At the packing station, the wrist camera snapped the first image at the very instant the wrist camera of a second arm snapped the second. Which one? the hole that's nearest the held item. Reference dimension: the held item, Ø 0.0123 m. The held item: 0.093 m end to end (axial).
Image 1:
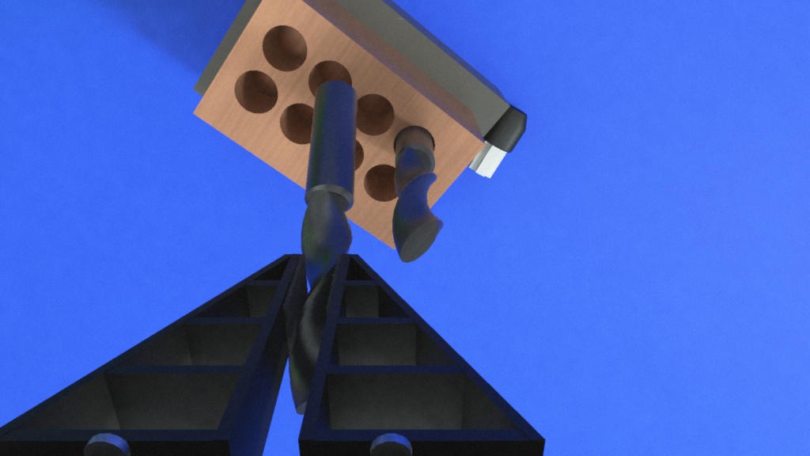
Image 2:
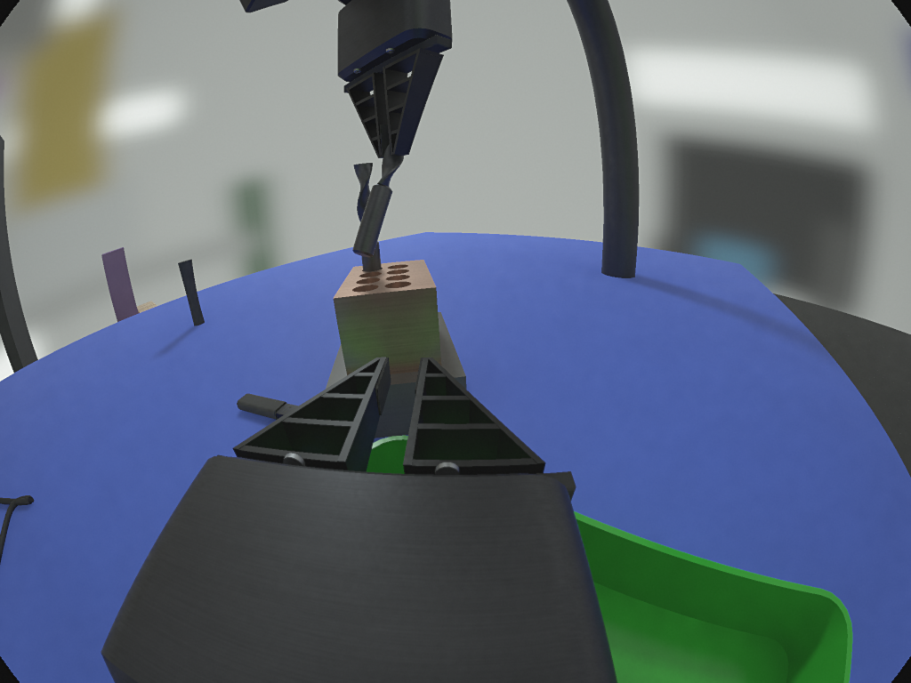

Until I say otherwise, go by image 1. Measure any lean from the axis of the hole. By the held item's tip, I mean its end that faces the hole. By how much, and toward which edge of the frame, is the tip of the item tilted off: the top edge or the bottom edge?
27° toward the top edge

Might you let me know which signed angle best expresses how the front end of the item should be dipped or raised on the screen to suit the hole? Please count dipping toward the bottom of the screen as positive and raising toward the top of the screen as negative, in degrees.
+27°

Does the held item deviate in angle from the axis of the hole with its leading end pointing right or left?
Left

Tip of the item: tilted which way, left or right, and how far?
2° to the left
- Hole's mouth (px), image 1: (330, 82)
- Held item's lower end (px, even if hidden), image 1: (336, 94)
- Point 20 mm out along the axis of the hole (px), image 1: (321, 97)
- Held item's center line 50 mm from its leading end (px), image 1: (327, 230)
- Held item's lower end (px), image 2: (362, 254)
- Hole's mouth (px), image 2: (368, 280)
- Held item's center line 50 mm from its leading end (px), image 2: (387, 175)
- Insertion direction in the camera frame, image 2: [0.04, 0.92, 0.40]
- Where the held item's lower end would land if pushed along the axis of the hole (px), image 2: (365, 280)
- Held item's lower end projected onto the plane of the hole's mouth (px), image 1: (341, 83)

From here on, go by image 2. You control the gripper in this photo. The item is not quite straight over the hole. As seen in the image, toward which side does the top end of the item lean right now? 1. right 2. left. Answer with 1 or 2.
1

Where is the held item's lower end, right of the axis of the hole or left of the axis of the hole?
Left

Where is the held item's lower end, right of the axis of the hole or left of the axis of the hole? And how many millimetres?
Left, 1.6 mm
